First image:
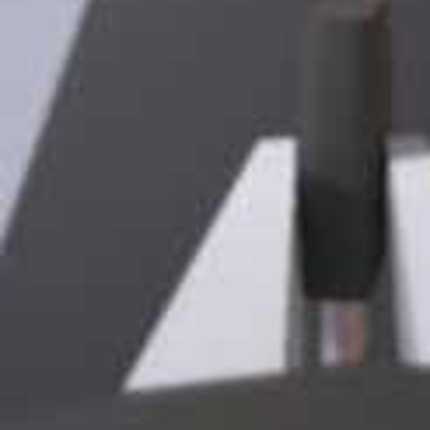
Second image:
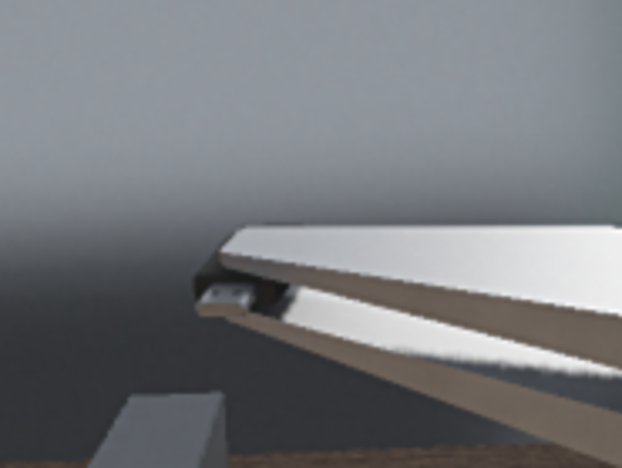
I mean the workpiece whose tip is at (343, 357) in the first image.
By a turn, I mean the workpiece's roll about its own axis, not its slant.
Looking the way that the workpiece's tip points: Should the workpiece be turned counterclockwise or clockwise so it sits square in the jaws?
Counterclockwise

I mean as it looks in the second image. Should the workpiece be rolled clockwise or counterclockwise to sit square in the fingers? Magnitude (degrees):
Clockwise, 8°

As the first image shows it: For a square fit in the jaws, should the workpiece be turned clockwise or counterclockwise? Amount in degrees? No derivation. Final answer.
Counterclockwise, 8°

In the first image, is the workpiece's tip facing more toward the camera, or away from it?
Away

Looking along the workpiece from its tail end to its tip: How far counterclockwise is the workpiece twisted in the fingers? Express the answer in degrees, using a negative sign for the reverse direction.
-8
